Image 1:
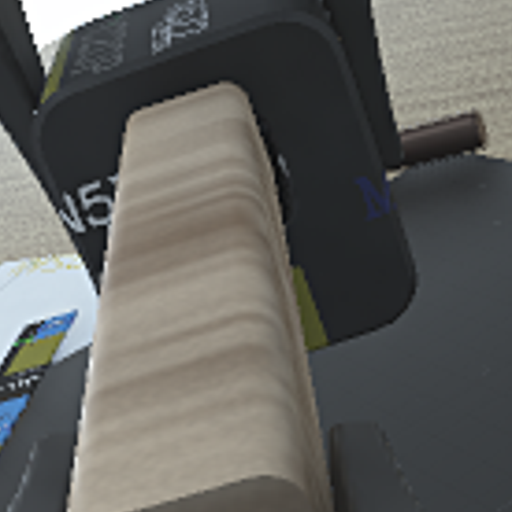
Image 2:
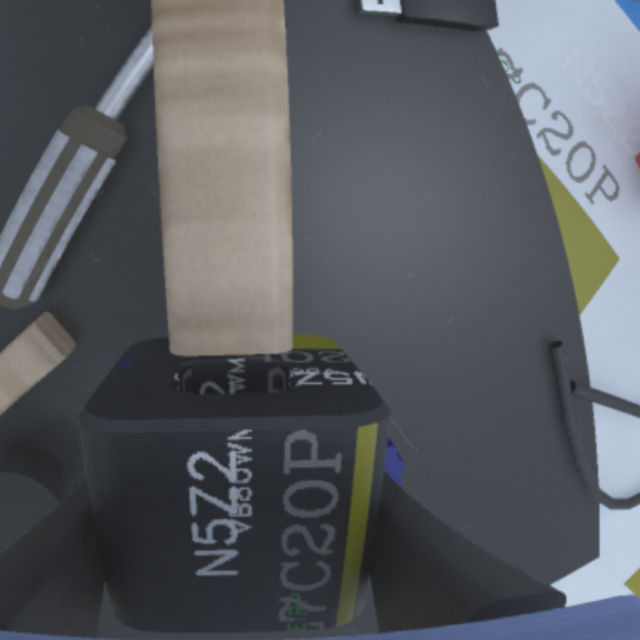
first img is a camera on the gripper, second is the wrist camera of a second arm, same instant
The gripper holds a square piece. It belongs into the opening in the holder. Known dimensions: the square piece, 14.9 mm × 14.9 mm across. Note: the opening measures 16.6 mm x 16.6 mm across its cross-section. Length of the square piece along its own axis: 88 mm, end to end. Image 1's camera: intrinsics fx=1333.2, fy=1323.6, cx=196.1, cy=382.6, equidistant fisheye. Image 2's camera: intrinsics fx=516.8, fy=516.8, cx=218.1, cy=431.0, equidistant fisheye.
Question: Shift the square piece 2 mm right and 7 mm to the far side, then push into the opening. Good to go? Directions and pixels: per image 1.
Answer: Not yet. Swing the square piece's back end 2° to the far side, pivoting on its tip. Then make that move, and guide it straight in.
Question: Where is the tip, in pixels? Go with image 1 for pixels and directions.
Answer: [200, 153]
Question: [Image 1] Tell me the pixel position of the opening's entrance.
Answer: [217, 185]
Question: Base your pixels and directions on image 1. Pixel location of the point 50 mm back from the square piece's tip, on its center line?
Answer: [204, 331]
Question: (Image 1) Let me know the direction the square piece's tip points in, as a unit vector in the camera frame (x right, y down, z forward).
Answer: [-0.01, -0.46, 0.89]
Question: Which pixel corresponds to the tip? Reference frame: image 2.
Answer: [231, 338]
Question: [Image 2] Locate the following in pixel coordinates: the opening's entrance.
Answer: [234, 373]
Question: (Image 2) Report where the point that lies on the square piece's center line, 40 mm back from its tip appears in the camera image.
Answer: [219, 29]
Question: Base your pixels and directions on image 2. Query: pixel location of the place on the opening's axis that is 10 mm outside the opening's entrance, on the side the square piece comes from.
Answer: [232, 306]
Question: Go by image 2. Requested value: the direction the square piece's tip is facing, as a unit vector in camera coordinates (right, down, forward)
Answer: [0.04, 0.90, 0.43]
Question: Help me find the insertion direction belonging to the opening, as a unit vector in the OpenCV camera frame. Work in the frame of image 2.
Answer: [0.03, 0.92, 0.39]
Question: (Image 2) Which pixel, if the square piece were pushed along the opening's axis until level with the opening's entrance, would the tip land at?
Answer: [233, 388]
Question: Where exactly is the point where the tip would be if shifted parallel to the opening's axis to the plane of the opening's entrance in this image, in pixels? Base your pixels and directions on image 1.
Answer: [199, 134]
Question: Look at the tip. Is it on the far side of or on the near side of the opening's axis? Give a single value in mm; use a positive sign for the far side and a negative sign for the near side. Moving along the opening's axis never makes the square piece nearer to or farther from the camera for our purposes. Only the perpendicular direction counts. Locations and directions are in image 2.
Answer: -7
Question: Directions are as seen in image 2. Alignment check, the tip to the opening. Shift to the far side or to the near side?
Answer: Far side
